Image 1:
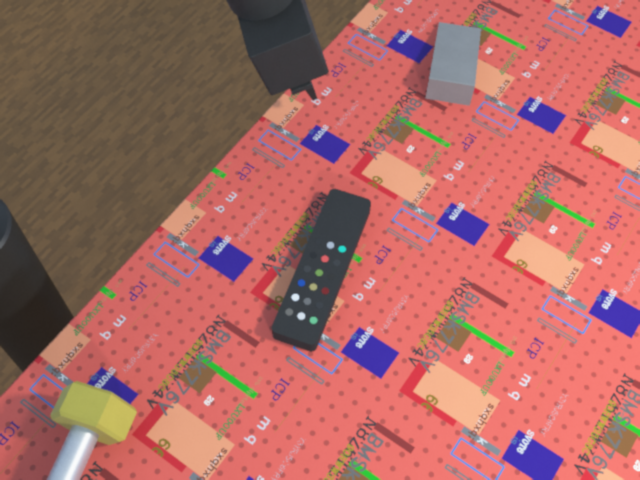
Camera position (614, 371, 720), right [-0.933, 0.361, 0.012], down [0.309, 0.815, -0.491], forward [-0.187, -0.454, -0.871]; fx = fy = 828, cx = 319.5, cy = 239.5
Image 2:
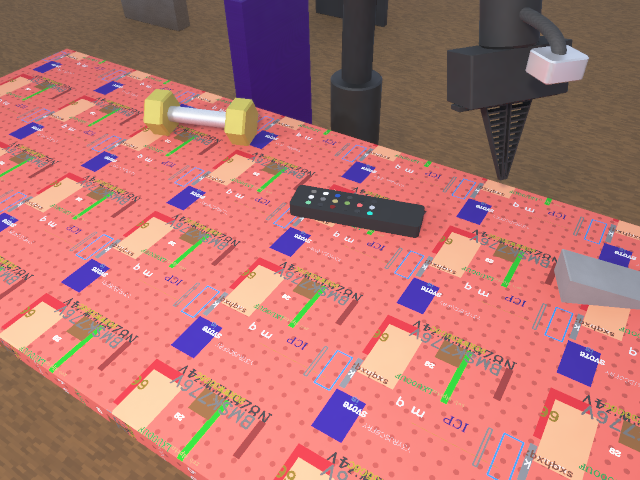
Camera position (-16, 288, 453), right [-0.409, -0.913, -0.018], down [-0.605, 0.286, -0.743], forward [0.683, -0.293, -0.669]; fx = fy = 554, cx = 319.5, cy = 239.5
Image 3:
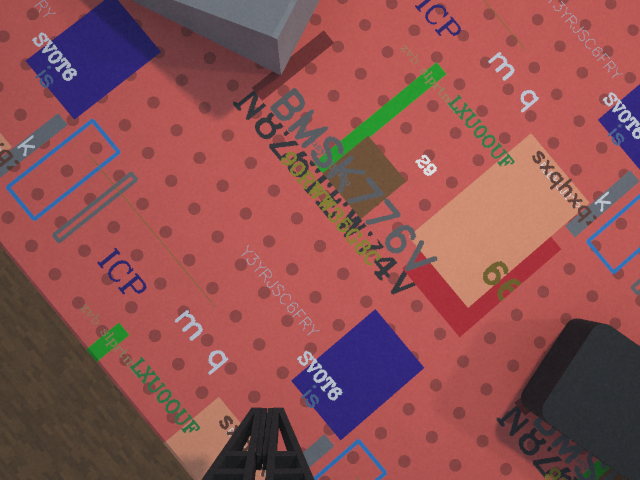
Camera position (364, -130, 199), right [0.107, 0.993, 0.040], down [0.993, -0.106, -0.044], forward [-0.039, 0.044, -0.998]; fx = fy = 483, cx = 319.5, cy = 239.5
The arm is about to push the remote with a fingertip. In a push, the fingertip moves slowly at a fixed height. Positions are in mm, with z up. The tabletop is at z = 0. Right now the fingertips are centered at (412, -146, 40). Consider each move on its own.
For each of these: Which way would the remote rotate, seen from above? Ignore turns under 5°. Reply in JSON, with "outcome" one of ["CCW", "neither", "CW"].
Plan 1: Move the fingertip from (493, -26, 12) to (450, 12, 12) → {"outcome": "CW"}
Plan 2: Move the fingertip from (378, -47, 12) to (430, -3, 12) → {"outcome": "neither"}
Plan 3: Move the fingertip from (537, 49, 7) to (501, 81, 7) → {"outcome": "CCW"}
